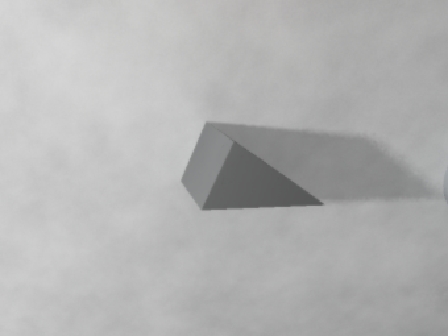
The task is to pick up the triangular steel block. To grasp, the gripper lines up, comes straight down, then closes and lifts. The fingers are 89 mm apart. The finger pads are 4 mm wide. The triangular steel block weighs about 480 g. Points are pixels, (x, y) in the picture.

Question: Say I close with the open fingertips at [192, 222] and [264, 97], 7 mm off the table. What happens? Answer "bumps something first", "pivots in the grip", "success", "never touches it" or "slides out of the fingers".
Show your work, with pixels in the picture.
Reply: Way in: clear.
The fingers overlap it by 38 mm from their tips.
Width at the pads: 29 mm
Once gripped, the pads press on it about 15° from head-on.
Weight: about 480 g
Center of mass: [237, 172], 1 mm horizontally from the middle of where it's gripped
The pads can hold that.
Answer: success
